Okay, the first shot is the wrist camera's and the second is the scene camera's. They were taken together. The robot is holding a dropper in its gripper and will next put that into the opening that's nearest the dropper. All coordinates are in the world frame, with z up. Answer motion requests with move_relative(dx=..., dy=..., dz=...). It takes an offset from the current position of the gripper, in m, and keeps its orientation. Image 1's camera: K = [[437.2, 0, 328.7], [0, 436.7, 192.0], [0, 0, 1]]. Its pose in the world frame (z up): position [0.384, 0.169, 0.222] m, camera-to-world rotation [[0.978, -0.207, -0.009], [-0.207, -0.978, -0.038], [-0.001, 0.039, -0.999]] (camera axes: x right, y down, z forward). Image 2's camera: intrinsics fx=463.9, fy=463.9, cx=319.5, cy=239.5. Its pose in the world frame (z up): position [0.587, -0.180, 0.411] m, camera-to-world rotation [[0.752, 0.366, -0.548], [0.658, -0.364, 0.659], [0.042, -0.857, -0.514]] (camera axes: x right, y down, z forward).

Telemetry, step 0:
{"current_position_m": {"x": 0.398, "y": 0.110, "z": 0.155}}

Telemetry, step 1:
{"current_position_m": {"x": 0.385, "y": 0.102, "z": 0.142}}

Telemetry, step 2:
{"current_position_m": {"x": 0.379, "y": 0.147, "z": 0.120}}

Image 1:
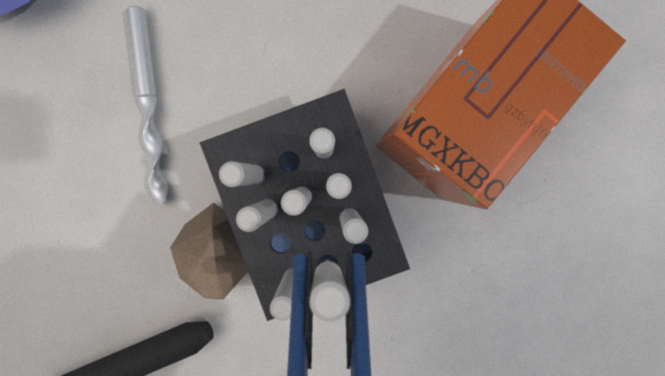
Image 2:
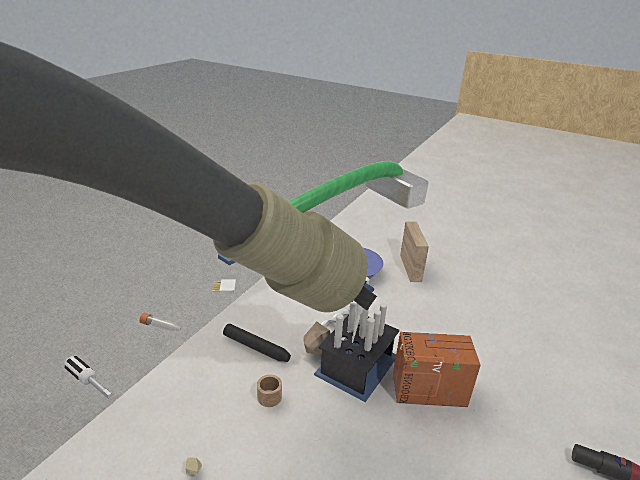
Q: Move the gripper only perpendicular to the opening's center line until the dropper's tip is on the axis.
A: move_relative(dx=-0.001, dy=-0.004, dz=0.000)
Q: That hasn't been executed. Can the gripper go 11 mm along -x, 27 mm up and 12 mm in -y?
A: move_relative(dx=-0.011, dy=-0.012, dz=0.027)
